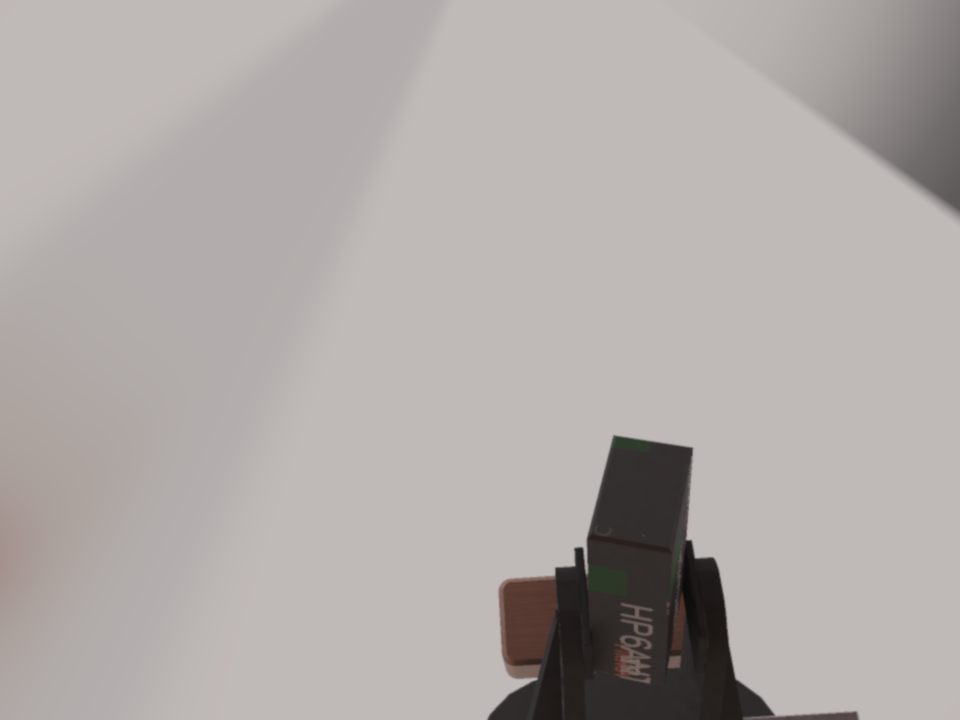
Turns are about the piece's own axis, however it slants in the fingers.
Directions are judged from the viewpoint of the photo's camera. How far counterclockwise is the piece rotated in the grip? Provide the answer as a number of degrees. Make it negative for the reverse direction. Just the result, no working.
-17
